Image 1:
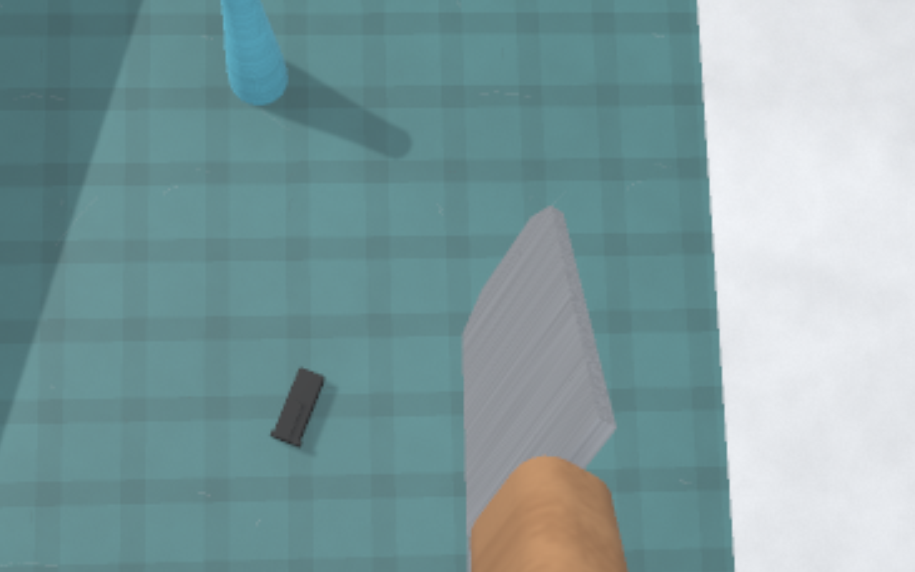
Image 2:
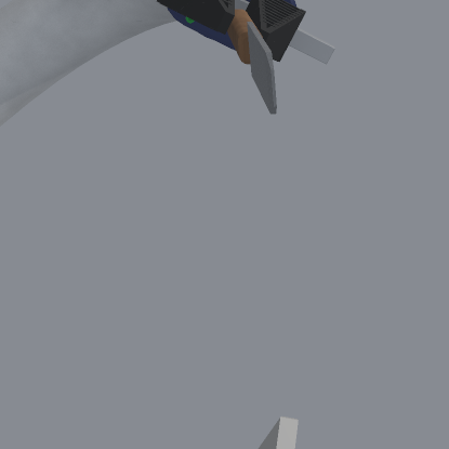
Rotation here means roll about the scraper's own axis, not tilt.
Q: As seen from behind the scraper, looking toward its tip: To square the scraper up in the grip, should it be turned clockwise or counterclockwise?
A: counterclockwise
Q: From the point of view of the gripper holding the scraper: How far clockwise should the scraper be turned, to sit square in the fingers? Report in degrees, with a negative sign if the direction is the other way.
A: -32
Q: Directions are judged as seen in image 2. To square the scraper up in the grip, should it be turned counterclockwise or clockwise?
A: clockwise
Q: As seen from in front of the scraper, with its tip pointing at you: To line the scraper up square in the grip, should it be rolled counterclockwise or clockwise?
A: clockwise
